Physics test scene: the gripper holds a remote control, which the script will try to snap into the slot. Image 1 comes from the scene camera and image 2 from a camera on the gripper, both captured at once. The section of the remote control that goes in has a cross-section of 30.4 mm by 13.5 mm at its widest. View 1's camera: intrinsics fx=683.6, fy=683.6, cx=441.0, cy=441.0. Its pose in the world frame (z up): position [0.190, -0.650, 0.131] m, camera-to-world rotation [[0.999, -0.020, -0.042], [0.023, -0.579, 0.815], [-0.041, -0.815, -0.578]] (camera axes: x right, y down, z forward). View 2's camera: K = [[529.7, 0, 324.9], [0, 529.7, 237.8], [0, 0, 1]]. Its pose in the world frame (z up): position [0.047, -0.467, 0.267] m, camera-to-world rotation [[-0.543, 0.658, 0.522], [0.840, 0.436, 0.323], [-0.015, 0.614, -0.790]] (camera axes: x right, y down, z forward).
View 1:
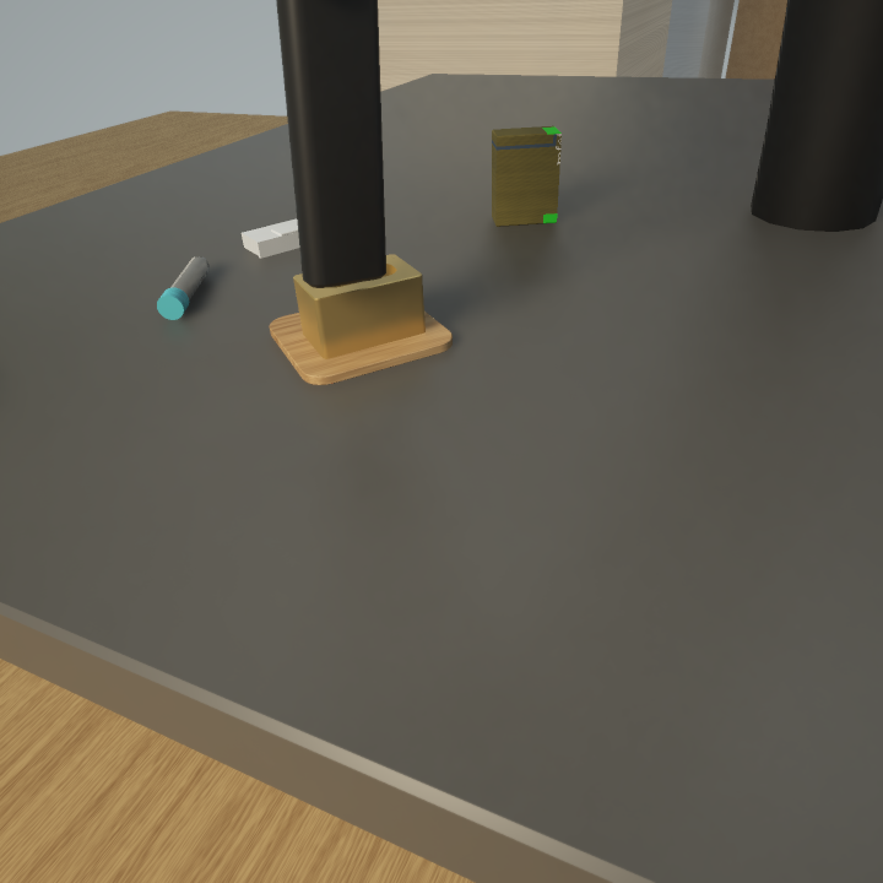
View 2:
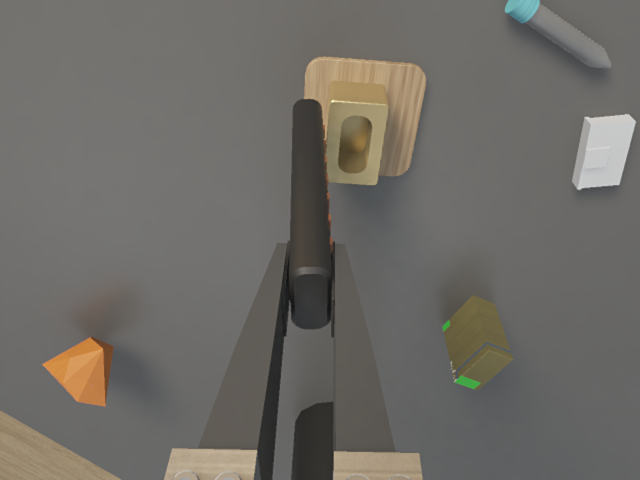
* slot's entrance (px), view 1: (357,275)
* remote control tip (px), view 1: (345,279)
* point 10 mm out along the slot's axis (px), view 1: (354,250)
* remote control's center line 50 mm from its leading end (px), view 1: (336,127)
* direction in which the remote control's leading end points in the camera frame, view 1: [-0.01, 0.86, 0.50]
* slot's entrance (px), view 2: (354,145)
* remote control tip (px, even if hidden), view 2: (307,126)
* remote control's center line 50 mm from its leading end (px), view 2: (308,192)
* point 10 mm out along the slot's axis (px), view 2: (355,155)
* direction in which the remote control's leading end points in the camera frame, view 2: [-0.03, -0.68, 0.73]
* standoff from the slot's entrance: 9.0 mm
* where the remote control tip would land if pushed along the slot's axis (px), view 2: (308,118)
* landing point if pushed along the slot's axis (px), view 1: (348,303)
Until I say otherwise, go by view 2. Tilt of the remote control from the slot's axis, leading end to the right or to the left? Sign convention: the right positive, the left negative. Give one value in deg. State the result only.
-2.8
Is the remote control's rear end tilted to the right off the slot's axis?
yes
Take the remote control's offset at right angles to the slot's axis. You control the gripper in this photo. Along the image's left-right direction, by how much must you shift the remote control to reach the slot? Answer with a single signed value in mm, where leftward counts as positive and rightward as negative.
-22.9 mm
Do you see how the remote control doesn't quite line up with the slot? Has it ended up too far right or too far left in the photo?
It's ended up too far left.
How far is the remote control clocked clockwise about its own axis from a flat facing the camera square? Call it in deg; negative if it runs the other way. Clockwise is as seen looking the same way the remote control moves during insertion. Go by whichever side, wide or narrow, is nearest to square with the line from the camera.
0.2
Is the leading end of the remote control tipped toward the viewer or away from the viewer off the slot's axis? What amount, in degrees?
toward, 5.1°
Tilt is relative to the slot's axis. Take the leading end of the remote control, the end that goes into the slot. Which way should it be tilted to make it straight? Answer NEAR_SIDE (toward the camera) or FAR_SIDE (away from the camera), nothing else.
FAR_SIDE
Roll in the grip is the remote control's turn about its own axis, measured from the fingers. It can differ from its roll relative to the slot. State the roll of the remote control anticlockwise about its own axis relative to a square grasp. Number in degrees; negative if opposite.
-0.1
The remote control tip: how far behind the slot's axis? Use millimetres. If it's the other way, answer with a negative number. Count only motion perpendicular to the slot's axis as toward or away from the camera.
-14.5
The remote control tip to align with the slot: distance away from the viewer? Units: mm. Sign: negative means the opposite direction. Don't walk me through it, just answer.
14.5
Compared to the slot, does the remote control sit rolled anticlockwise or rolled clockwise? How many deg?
anticlockwise, 3.5°
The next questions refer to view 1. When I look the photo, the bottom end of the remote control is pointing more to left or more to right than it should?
left
